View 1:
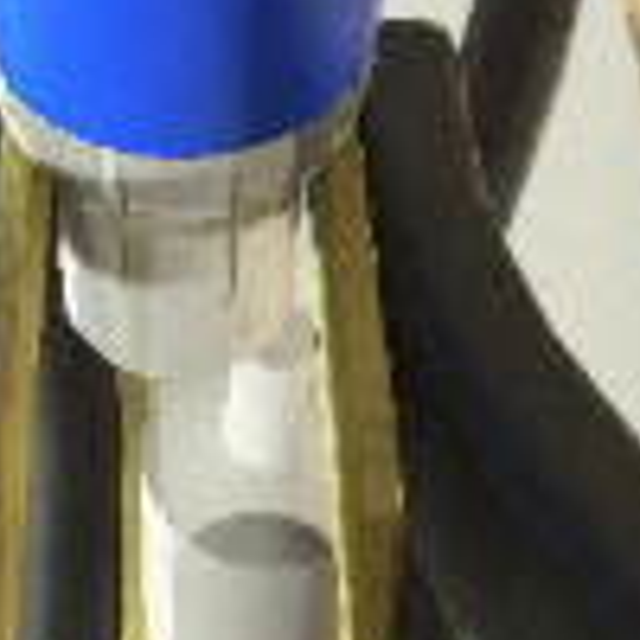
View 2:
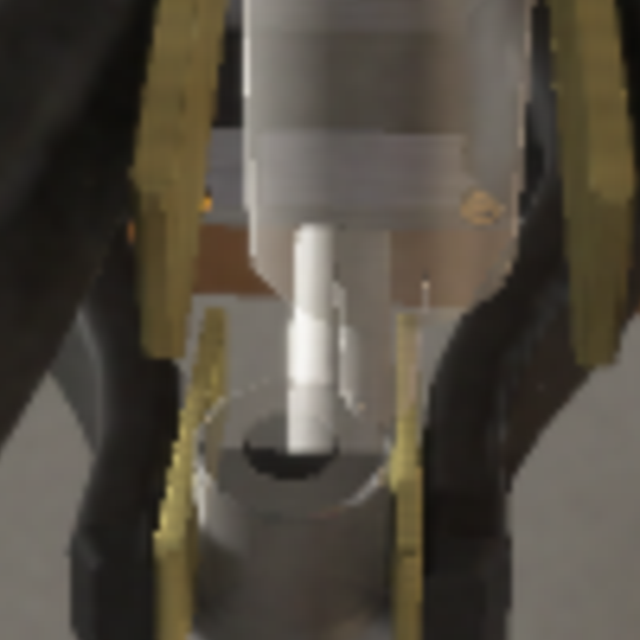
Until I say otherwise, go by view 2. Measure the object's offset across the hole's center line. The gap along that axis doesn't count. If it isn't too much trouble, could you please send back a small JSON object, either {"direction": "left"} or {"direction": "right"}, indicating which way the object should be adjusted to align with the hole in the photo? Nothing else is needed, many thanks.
{"direction": "left"}

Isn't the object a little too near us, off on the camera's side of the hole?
No

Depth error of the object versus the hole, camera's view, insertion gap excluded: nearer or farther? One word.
farther
